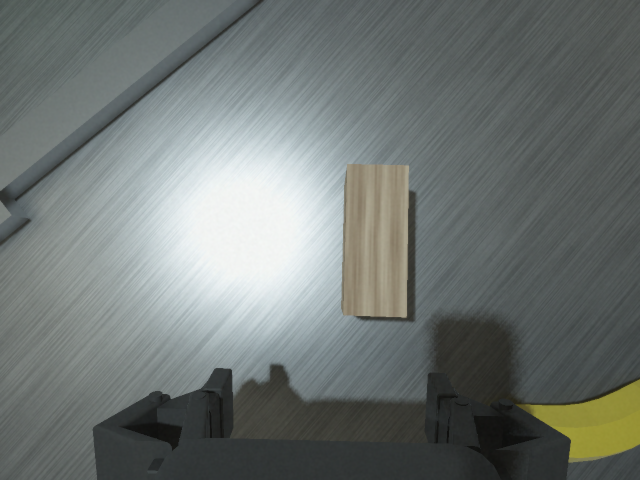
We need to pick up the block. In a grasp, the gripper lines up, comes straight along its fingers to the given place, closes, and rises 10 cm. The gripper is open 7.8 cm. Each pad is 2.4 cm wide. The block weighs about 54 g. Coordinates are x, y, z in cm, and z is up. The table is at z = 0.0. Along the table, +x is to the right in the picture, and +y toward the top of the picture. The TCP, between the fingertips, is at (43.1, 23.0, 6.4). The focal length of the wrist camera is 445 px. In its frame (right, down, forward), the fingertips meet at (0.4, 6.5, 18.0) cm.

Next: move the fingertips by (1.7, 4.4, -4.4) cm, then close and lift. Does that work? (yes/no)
yes

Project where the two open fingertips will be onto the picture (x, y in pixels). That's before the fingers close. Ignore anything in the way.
(285, 287) and (438, 290)

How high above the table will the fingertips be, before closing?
2.0 cm
